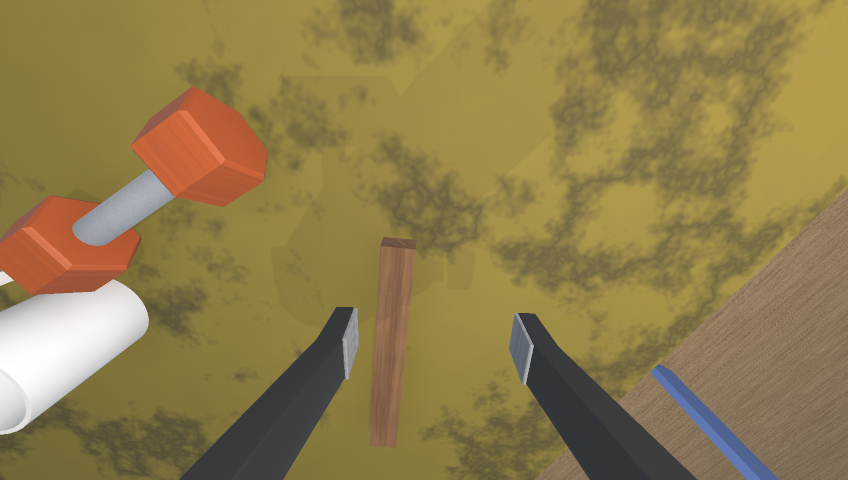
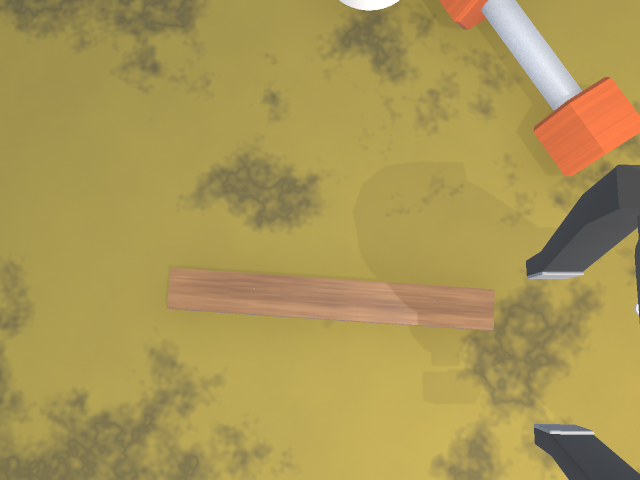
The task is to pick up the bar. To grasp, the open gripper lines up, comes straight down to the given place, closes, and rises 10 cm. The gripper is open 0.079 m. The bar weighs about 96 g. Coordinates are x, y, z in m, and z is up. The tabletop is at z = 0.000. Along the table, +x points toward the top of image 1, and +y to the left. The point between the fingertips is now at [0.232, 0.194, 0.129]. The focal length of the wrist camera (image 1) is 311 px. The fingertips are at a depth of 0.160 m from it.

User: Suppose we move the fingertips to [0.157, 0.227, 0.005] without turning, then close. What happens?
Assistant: It's held firmly, and lifts cleanly.

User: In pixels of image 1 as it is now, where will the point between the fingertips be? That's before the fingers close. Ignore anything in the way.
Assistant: [395, 313]
